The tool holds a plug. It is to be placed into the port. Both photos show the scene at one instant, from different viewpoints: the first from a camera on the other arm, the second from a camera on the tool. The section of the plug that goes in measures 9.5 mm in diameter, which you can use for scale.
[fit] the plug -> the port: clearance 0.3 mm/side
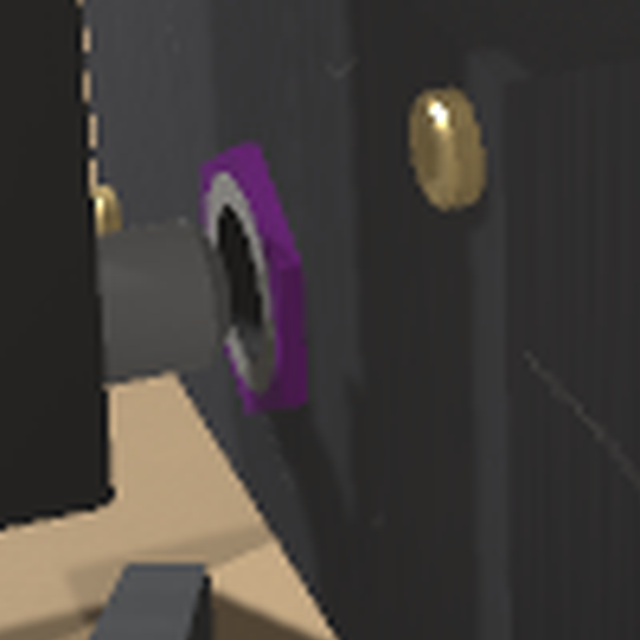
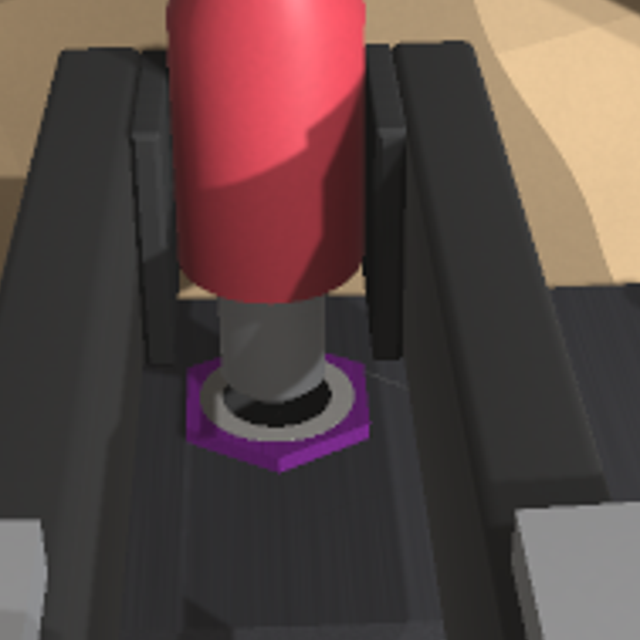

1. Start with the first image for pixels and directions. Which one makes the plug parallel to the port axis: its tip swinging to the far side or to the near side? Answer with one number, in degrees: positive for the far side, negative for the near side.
-0.2
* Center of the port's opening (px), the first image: (240, 283)
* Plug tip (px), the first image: (216, 288)
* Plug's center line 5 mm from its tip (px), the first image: (140, 303)
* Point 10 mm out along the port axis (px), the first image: (88, 313)
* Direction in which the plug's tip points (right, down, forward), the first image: [0.92, -0.13, 0.36]
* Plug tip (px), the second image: (274, 381)
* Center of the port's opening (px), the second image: (276, 395)
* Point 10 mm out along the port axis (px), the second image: (274, 306)
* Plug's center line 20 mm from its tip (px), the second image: (269, 194)
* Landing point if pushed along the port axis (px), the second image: (274, 395)
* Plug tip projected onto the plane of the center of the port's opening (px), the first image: (241, 283)
